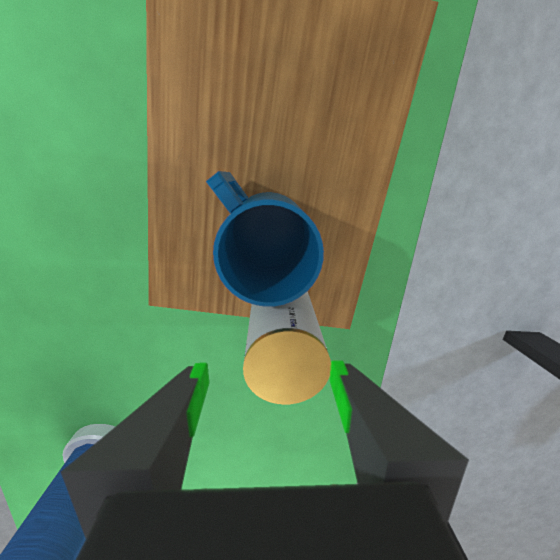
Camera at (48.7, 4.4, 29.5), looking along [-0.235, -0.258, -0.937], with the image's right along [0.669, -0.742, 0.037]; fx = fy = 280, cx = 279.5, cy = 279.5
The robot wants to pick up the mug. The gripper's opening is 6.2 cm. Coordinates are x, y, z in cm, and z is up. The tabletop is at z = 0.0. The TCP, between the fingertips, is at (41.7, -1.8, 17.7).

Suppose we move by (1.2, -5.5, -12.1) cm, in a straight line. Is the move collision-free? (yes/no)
no
